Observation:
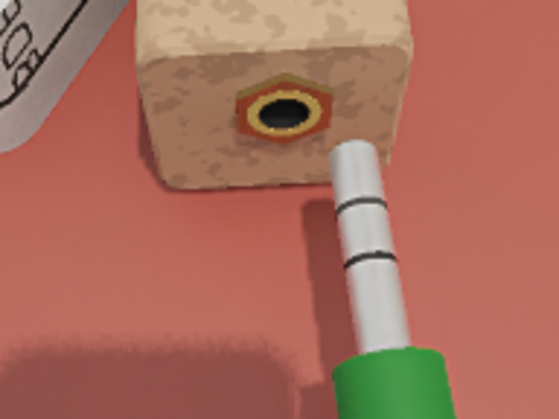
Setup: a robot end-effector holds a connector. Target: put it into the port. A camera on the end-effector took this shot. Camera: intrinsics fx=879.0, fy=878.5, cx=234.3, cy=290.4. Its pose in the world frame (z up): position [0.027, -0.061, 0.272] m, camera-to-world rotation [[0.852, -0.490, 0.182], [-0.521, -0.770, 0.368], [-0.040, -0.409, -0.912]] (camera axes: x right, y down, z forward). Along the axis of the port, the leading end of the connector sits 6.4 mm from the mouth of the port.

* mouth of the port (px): (284, 114)
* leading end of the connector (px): (351, 148)
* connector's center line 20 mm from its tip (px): (374, 288)
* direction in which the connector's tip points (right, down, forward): [-0.09, -0.91, 0.41]
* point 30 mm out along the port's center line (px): (299, 322)
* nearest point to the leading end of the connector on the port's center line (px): (287, 154)
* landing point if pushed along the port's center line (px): (346, 108)
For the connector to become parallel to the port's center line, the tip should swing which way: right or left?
right
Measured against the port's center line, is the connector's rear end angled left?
no
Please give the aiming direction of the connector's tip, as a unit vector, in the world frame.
[0.44, 0.90, 0.00]
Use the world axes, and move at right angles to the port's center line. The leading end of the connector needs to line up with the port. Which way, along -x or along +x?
-x
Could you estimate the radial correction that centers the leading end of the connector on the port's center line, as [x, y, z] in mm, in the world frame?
[-7.2, 4.0, -0.6]
